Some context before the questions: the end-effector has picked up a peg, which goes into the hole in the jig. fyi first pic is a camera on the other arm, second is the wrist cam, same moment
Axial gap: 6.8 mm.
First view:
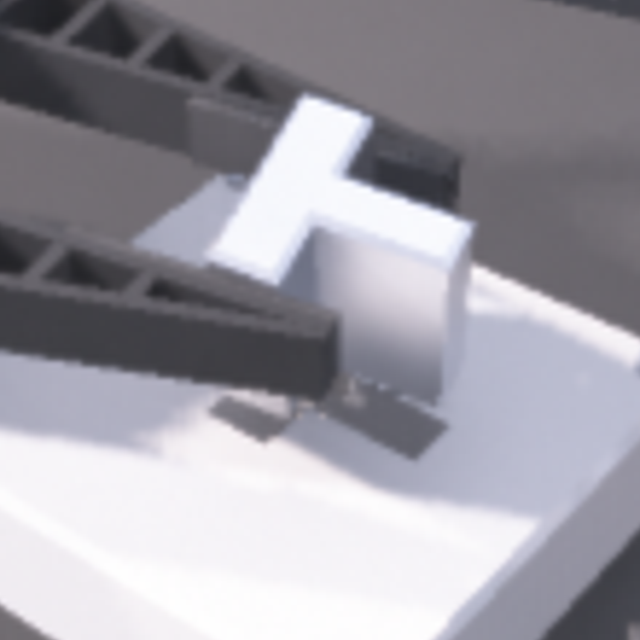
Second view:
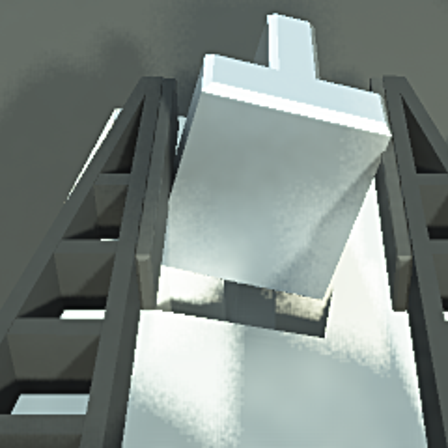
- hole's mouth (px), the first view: (348, 400)
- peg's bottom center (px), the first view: (359, 355)
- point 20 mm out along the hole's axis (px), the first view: (351, 295)
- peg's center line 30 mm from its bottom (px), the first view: (356, 235)
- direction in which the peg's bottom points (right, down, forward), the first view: [0.09, 0.47, 0.88]
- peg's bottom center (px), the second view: (237, 227)
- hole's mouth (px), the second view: (253, 256)
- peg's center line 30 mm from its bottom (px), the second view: (284, 90)
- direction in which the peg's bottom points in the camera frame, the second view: [-0.27, 0.86, 0.43]
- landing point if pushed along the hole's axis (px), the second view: (237, 254)
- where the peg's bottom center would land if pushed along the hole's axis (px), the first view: (358, 389)
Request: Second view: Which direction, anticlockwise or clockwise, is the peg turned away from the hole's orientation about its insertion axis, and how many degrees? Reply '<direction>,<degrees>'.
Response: anticlockwise,11
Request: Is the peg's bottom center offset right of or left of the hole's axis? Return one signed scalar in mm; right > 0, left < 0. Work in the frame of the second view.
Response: -2.8
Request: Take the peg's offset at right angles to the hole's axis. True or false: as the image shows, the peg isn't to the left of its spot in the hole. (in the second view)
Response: False
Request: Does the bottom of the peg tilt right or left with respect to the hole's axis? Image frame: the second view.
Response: left
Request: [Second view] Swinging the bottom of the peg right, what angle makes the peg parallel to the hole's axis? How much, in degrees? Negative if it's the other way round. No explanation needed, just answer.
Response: 17
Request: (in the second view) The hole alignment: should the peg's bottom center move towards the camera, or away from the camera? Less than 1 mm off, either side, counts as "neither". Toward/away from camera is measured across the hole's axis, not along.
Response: neither
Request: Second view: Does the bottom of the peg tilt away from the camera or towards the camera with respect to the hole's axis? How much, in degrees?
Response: towards, 5 deg
